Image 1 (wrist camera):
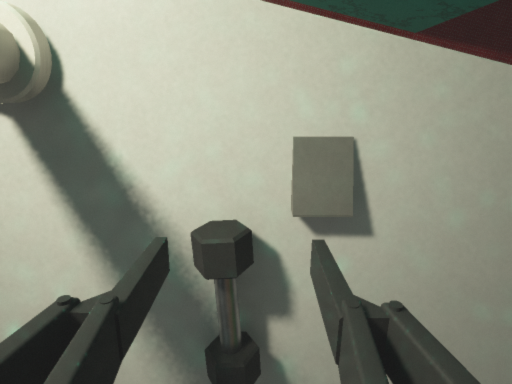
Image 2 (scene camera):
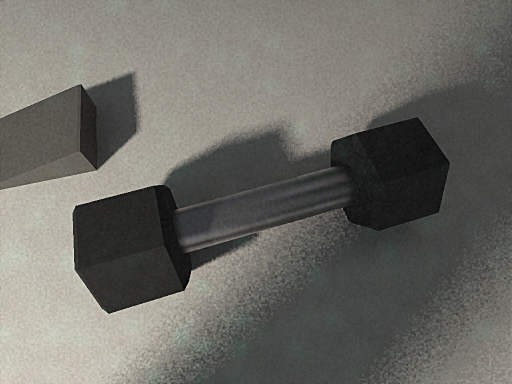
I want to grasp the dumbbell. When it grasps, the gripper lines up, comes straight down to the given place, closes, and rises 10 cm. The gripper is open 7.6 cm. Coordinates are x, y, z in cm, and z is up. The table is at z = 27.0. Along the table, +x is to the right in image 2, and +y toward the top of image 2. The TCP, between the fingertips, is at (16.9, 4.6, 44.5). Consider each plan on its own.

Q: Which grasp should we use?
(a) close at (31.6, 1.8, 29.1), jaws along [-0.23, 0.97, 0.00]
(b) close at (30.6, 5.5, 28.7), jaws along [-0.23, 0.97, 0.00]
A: (b)

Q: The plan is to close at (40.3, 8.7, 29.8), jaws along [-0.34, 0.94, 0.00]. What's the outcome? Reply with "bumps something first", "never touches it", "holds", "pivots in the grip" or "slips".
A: slips

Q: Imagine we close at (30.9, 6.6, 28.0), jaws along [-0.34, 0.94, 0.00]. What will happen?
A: It's held firmly, and lifts cleanly.

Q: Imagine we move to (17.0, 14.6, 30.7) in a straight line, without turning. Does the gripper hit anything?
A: No
